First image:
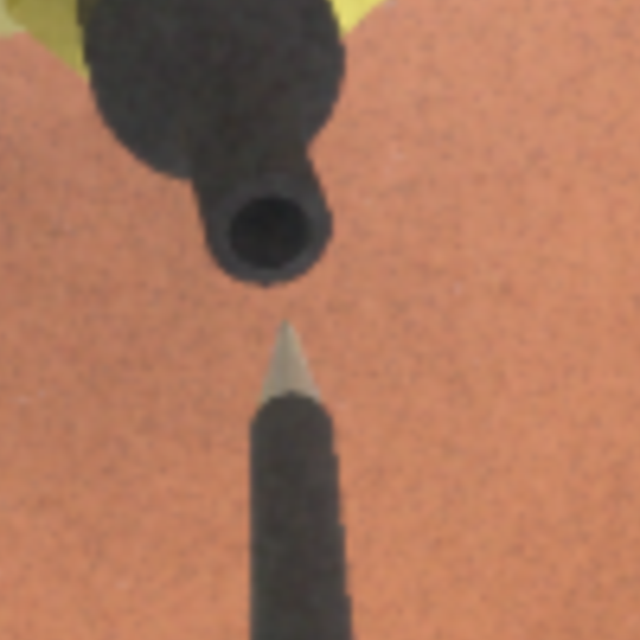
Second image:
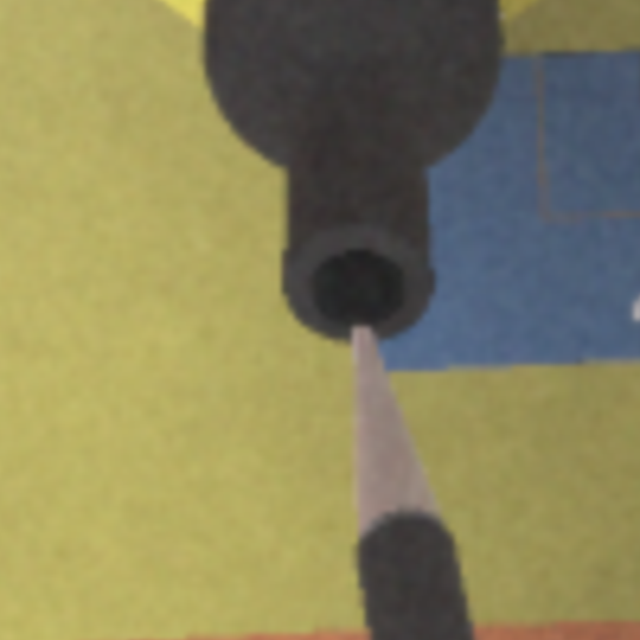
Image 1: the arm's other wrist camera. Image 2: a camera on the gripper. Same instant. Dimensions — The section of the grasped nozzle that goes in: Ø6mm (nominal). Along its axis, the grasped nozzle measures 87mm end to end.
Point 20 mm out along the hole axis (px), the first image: [305, 351]
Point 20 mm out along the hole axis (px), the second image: [361, 458]
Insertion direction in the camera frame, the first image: [-0.05, -0.59, 0.81]
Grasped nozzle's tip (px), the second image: [361, 330]
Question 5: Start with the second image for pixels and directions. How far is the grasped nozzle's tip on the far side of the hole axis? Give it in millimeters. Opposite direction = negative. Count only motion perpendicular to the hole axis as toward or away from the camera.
-3.7
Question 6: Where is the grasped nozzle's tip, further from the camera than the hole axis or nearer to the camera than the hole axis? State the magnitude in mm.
Nearer, 3.7 mm
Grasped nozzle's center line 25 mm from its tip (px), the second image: [415, 606]
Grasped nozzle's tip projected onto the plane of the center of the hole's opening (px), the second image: [359, 249]
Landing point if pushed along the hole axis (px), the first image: [268, 268]
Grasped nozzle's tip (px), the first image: [285, 327]
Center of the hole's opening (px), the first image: [269, 232]
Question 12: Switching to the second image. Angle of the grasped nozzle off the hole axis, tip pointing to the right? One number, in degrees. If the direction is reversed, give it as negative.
-7.3
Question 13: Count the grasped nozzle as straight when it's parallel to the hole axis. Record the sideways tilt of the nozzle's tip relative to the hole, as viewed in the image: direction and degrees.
Left, 7.3°
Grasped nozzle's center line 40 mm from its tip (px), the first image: [298, 559]
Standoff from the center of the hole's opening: 10.1 mm
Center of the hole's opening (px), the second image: [358, 288]
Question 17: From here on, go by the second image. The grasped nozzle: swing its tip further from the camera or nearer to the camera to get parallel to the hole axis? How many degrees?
Further, 8.1°
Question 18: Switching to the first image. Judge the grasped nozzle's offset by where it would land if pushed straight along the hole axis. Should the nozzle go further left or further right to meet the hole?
right
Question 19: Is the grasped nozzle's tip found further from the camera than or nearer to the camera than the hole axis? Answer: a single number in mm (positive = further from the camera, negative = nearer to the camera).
3.5
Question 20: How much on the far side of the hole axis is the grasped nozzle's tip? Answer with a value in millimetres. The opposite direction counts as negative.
3.5
